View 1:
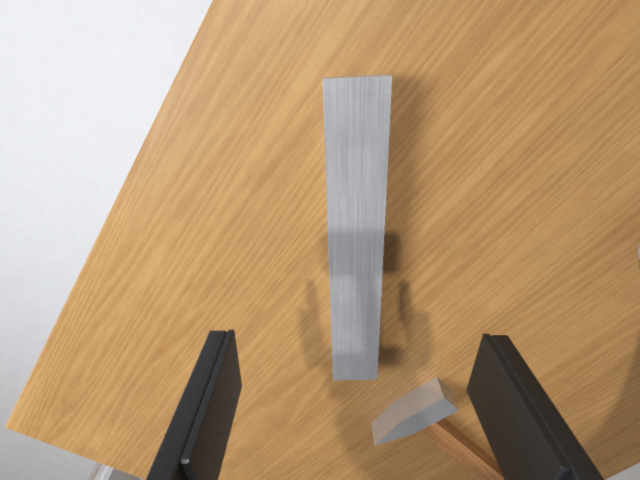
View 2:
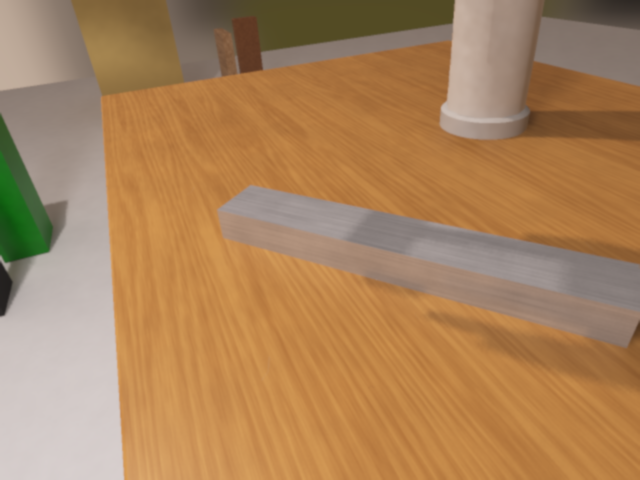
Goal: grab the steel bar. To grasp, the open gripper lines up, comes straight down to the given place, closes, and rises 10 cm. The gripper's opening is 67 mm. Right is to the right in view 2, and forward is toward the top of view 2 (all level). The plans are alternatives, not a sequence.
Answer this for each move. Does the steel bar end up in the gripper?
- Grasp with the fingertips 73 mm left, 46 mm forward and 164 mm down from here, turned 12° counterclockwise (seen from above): No.
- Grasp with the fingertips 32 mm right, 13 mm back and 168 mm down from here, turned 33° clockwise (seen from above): No.
